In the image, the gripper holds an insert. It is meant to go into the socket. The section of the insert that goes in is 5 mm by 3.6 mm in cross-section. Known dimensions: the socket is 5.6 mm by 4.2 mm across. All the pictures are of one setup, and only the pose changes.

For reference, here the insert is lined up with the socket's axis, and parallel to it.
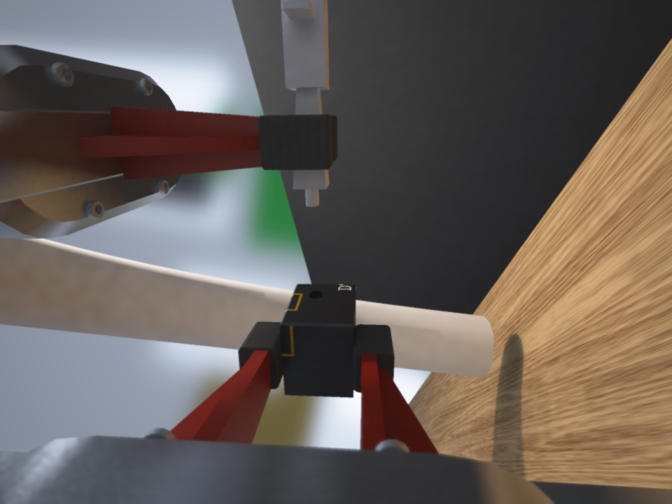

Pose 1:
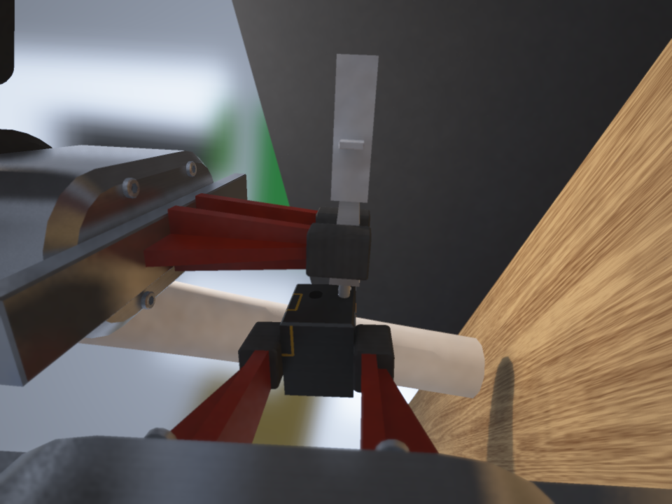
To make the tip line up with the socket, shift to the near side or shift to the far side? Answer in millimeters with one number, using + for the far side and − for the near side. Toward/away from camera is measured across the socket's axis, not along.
0.9

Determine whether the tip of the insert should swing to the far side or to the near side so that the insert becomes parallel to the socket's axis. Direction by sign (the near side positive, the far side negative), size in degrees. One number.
1

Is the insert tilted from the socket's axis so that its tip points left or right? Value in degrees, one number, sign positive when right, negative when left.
-3

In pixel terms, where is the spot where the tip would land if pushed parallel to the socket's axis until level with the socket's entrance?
x=344, y=295

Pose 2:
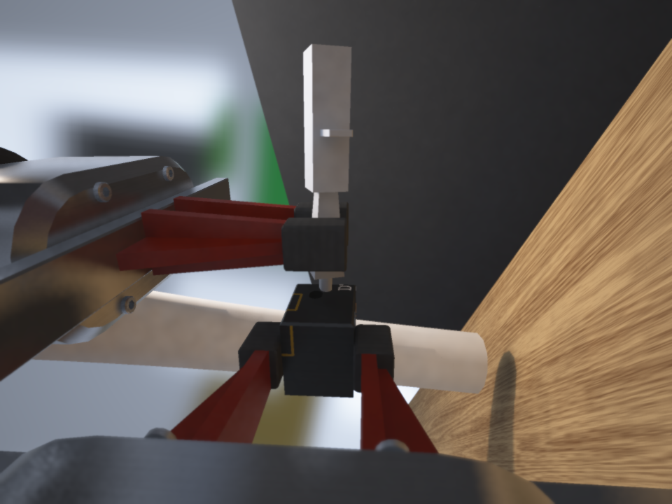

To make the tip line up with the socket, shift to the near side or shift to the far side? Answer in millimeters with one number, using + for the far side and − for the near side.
1.1

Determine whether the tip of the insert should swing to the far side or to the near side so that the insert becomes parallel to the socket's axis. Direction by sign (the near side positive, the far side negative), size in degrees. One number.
-1

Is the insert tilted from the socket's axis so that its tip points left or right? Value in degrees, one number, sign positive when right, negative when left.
-2

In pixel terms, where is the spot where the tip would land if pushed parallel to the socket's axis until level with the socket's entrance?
x=325, y=295

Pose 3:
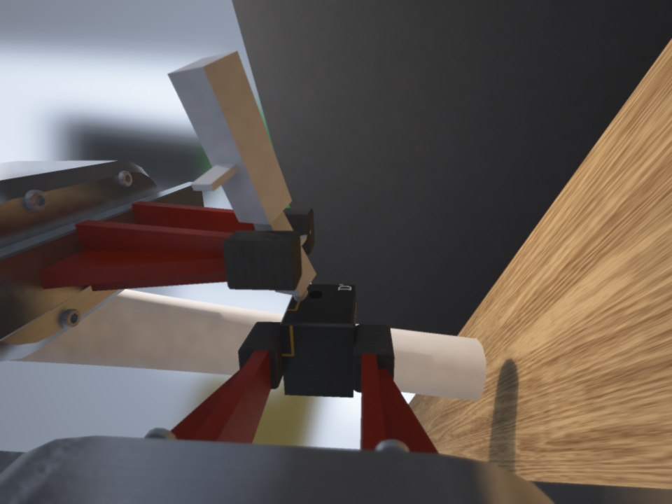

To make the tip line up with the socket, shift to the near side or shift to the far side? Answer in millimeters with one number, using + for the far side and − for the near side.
3.4

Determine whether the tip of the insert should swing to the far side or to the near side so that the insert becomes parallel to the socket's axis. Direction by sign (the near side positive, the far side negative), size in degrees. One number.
17

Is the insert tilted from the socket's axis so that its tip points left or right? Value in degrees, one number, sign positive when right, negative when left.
15

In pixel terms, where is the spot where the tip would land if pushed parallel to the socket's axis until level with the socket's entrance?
x=301, y=300

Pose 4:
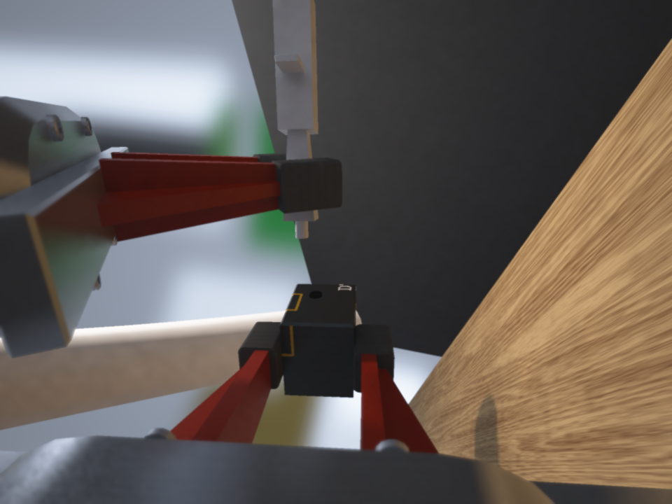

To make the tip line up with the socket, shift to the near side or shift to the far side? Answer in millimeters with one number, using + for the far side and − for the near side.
-2.1

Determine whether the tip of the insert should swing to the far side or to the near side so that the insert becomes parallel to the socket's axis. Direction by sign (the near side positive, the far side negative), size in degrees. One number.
-10

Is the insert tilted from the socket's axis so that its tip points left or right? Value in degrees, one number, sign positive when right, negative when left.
-1

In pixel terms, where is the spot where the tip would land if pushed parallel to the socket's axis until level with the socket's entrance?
x=304, y=292

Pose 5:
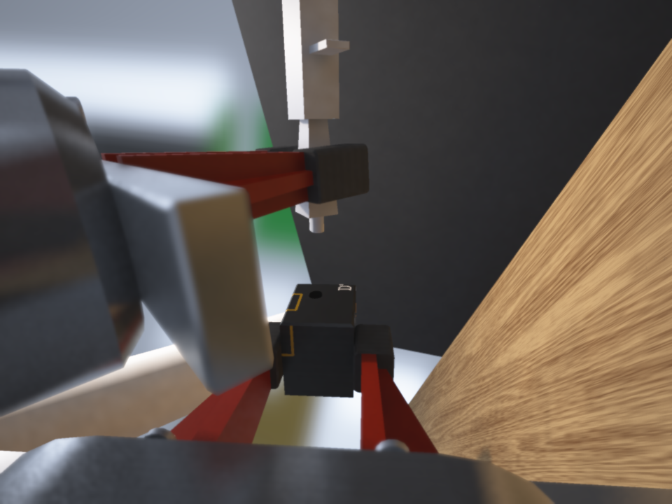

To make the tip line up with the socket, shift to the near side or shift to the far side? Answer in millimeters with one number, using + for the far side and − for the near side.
1.2

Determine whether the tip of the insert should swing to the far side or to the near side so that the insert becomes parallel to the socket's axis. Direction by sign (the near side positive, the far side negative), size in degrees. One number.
0

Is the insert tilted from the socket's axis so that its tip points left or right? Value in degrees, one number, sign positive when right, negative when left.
0

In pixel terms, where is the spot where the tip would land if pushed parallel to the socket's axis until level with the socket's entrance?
x=319, y=296
